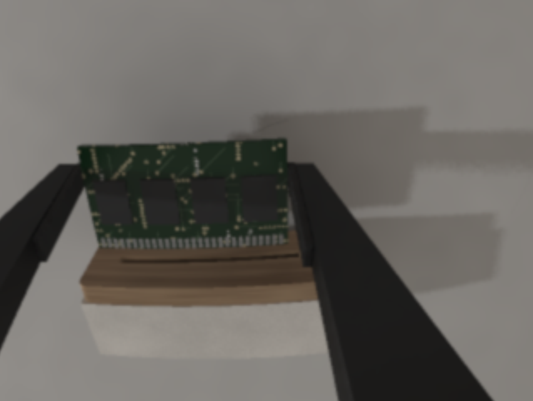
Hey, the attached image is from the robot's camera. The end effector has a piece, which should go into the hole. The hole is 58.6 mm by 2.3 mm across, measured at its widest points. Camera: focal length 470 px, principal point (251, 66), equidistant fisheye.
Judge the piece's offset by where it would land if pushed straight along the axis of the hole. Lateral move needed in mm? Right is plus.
4 mm
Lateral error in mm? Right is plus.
-4 mm
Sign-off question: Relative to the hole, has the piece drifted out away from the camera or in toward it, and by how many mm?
In toward the camera, 6 mm
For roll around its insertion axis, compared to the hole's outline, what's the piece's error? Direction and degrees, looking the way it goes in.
Counterclockwise 4°
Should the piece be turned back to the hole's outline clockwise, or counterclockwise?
clockwise
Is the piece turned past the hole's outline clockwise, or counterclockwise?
counterclockwise
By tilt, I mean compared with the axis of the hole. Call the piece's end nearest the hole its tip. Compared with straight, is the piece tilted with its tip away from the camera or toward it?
It's tilted with its tip away from the camera.
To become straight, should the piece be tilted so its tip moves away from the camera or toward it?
It should be tilted so its tip moves toward the camera.
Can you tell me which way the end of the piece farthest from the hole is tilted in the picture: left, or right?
Right
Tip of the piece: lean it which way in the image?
Right
